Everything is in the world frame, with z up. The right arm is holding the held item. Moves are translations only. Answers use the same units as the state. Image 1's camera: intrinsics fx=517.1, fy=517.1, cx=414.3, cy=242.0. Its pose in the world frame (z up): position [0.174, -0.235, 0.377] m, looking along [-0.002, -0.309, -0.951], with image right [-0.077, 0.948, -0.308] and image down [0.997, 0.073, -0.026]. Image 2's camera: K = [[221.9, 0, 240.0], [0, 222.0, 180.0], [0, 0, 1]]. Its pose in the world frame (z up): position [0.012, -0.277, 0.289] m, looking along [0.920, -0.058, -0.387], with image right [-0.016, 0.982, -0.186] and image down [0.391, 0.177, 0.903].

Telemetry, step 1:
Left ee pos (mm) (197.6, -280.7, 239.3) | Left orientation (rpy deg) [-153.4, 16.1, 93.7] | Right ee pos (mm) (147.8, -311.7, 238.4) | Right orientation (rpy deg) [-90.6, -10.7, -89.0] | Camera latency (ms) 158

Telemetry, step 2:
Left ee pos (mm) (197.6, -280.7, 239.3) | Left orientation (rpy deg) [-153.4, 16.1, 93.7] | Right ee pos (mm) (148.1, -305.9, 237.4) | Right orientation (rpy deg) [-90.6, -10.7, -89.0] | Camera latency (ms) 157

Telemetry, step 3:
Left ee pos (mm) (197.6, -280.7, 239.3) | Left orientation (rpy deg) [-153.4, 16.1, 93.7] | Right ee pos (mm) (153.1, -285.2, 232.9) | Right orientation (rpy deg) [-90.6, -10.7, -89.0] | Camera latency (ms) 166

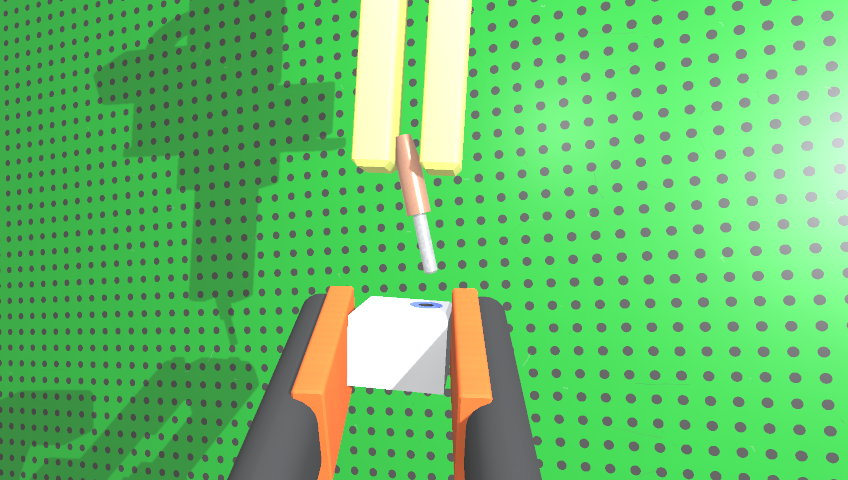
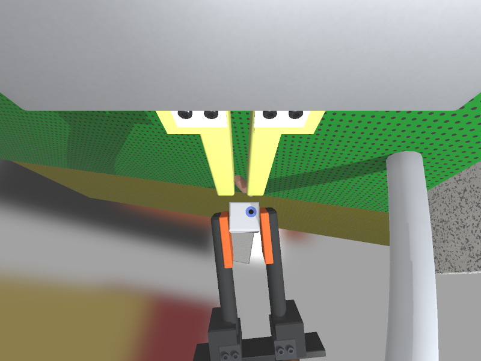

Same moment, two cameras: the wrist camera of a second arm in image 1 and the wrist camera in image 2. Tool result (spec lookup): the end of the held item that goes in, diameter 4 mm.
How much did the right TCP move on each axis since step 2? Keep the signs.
(5.0, 20.7, -4.5)
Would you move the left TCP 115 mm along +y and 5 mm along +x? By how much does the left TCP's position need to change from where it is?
(5.0, 115.0, 0.0)
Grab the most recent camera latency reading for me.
166 ms
